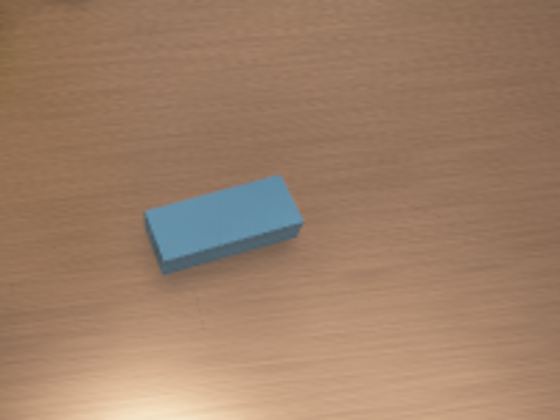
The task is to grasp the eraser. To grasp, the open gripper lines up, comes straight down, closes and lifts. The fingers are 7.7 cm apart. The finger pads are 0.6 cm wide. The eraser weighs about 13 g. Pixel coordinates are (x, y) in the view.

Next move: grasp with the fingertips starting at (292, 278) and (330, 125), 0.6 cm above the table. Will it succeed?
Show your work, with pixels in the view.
Way in: clear.
The fingers overlap it by 0.7 cm from their tips.
They only catch its edge, so the first finger pushes it aside.
Answer: No.
